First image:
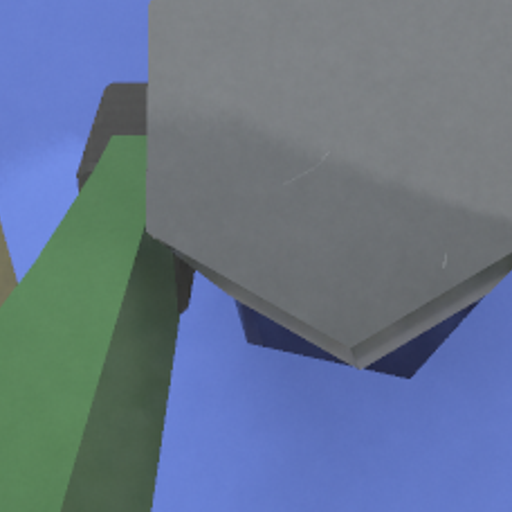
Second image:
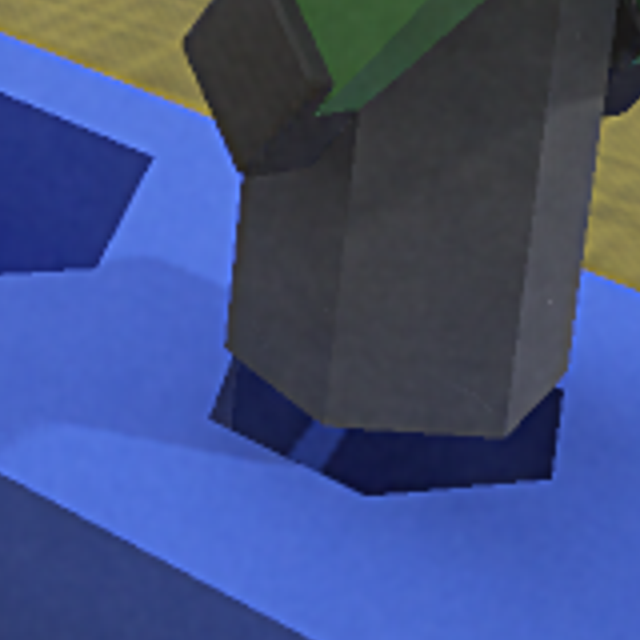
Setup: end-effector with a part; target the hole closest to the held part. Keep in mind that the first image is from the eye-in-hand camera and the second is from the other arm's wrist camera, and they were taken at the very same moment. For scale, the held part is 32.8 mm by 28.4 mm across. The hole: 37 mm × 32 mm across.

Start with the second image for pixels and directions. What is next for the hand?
Roll the part 17.1 degrees anticlockwise, as seen from its top. Then guide it straight in.

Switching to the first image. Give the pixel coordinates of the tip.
(358, 218)

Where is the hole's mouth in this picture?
(360, 220)

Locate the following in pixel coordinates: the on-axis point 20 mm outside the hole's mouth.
(358, 197)

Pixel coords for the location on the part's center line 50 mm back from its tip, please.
(351, 142)

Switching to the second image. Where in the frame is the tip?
(396, 359)

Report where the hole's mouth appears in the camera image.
(389, 404)

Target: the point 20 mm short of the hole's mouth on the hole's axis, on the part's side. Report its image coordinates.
(412, 211)

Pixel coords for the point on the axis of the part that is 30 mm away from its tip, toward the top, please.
(431, 64)

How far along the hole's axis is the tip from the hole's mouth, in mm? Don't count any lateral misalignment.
4.9 mm

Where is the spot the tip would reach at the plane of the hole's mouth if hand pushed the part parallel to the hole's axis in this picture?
(391, 406)

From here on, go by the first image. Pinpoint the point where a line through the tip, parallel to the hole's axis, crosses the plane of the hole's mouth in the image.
(359, 223)
